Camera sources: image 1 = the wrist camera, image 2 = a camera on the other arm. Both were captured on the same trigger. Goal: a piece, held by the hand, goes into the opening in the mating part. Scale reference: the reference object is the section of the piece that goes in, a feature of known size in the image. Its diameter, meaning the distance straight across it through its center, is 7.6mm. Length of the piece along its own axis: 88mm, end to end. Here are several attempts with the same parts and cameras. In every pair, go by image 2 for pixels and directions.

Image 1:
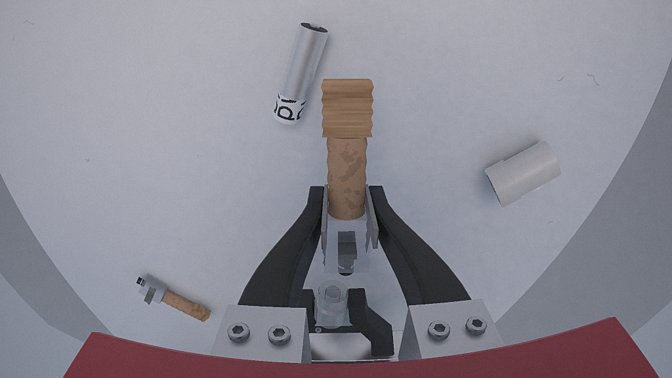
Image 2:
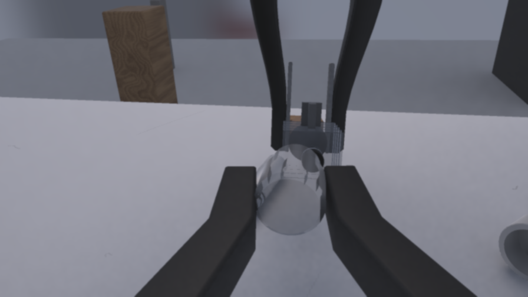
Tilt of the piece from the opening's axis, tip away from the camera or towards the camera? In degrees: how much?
towards, 10 degrees

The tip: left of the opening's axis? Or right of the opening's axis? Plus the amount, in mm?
right, 5 mm

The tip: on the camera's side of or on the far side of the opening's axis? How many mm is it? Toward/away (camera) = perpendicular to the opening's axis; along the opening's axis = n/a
far side, 3 mm

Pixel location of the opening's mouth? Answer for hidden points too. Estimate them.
(295, 167)

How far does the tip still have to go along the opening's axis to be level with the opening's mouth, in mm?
12 mm

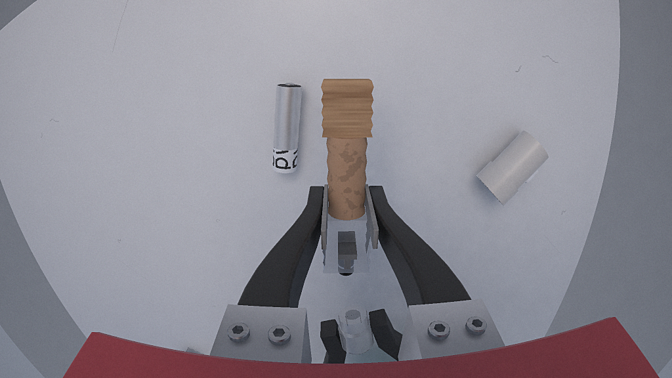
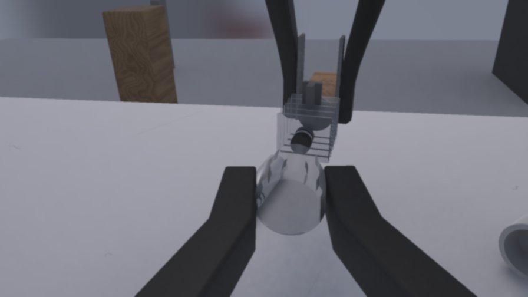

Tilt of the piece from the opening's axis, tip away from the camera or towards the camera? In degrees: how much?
away, 5 degrees

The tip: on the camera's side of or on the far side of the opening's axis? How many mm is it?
far side, 3 mm

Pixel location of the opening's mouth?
(295, 167)

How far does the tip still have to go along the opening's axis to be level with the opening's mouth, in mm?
26 mm

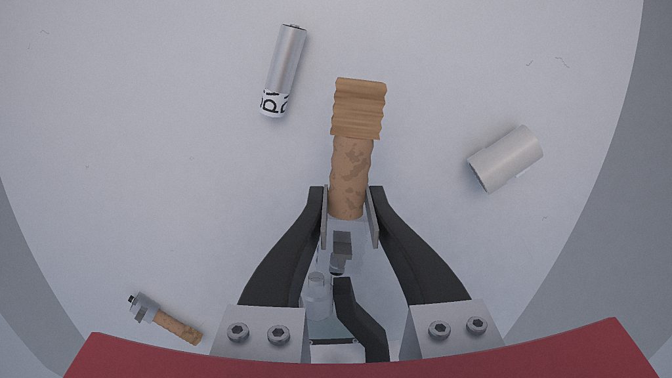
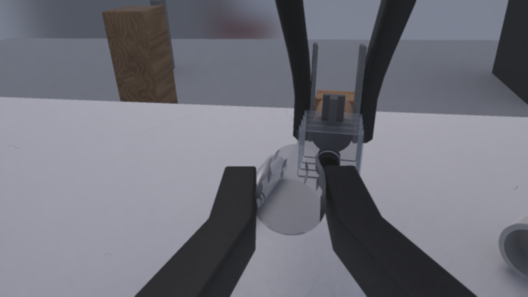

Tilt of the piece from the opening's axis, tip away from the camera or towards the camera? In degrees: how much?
0 degrees

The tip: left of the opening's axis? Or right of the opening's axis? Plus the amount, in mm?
right, 10 mm

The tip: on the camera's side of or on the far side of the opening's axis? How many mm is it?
far side, 1 mm

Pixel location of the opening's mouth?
(295, 167)

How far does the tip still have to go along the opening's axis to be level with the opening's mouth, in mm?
3 mm

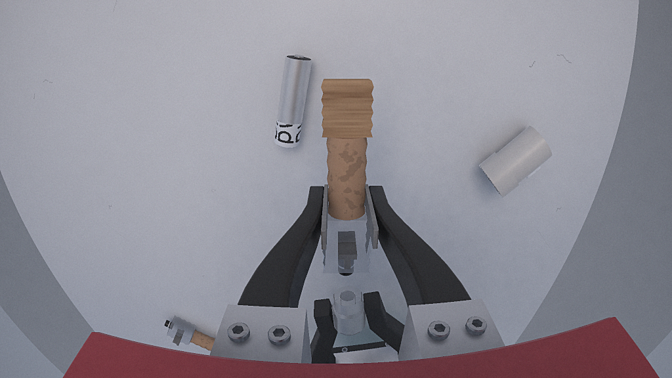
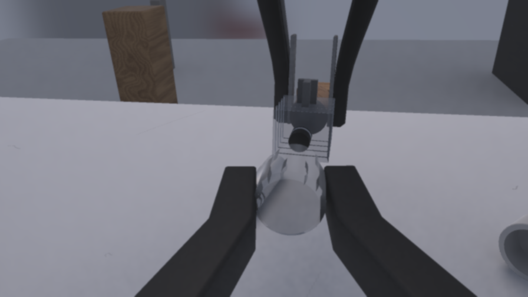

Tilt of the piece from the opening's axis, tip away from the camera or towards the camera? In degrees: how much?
towards, 1 degree

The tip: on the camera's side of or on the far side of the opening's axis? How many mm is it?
camera's side, 1 mm

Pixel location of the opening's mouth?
(295, 167)

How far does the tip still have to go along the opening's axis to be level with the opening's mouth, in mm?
18 mm
